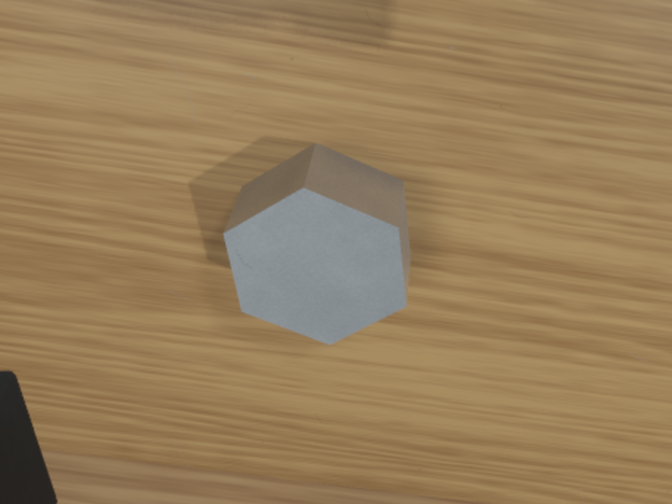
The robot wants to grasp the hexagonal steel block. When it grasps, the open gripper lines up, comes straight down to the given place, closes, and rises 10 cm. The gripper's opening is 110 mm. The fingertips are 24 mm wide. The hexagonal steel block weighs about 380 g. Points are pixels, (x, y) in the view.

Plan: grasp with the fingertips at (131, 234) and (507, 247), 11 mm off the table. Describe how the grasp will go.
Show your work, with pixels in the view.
Way in: clear.
The fingers overlap it by 13 mm from their tips.
Width at the pads: 49 mm
Once gripped, the pads press on it head-on.
Weight: about 380 g
Center of mass: (323, 245), 1 mm horizontally from the middle of where it's gripped
The pads can hold that.
Answer: It's held firmly, and lifts cleanly.
